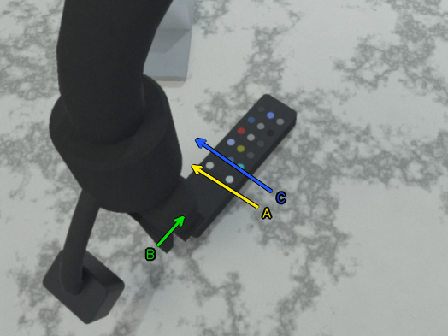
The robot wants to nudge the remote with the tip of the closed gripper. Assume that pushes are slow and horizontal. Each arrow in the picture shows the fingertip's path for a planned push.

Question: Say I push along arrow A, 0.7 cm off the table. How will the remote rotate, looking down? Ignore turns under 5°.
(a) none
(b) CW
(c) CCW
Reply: b
